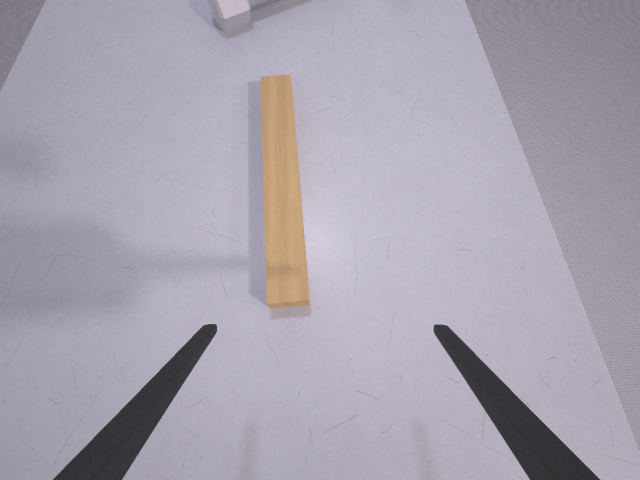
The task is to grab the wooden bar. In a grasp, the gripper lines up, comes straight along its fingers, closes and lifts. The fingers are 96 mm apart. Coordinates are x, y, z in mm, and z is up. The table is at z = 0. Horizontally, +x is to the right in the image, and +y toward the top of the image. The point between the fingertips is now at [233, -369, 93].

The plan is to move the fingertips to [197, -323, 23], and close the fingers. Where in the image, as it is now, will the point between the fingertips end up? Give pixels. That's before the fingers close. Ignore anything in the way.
[274, 273]

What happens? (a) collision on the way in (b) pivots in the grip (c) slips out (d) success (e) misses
e

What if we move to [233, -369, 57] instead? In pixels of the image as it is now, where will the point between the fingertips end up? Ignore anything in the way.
[324, 336]

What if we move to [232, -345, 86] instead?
[323, 278]

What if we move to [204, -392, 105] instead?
[248, 385]

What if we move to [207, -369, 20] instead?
[285, 341]
